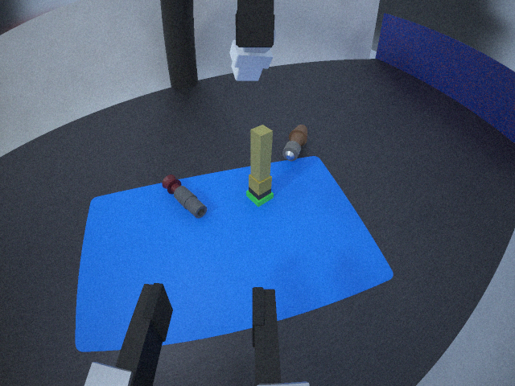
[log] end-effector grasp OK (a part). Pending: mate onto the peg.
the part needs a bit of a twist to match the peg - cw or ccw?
ccw
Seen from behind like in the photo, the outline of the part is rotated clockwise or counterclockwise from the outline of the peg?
clockwise
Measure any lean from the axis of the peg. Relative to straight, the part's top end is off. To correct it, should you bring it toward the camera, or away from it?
away
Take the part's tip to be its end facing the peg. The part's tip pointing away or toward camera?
away
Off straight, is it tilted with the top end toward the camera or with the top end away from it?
Top toward
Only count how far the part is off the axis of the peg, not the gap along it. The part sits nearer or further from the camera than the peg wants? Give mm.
Nearer, 15.4 mm.
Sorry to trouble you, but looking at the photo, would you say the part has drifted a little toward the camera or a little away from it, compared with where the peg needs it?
toward
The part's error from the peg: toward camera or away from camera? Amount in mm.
Toward camera, 15.4 mm.
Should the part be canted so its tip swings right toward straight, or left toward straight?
Right
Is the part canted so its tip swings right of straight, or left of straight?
Left
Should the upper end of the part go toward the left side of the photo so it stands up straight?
Yes
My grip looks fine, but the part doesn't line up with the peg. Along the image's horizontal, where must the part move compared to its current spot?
To the right of it.
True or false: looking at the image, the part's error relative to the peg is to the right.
False
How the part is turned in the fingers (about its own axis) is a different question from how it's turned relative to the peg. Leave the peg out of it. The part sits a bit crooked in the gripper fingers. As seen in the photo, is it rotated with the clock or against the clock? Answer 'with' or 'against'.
against
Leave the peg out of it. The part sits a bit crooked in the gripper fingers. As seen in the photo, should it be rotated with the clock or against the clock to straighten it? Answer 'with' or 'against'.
with
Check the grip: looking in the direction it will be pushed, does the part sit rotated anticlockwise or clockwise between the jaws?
It sits rotated anticlockwise between the jaws.
